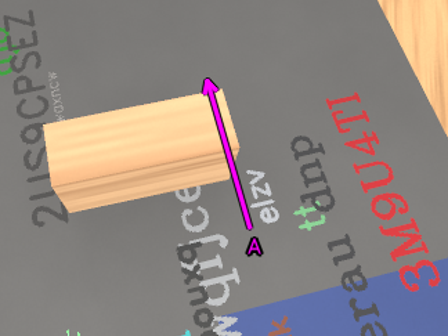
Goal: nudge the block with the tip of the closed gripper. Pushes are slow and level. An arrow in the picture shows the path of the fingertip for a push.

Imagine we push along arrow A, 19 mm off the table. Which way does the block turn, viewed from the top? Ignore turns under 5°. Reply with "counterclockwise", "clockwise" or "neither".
counterclockwise
